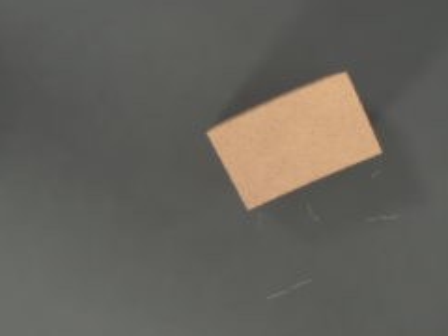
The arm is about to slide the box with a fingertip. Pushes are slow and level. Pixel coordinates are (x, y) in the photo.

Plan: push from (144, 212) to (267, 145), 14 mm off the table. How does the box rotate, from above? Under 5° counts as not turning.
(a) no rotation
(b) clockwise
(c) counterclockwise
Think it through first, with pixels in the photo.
In the photo, it goes mostly right.
The center of mass is at (289, 137).
The push's line passes through the center of mass.
Pushing right, through the center of mass, slides it with almost no turn.
Answer: a
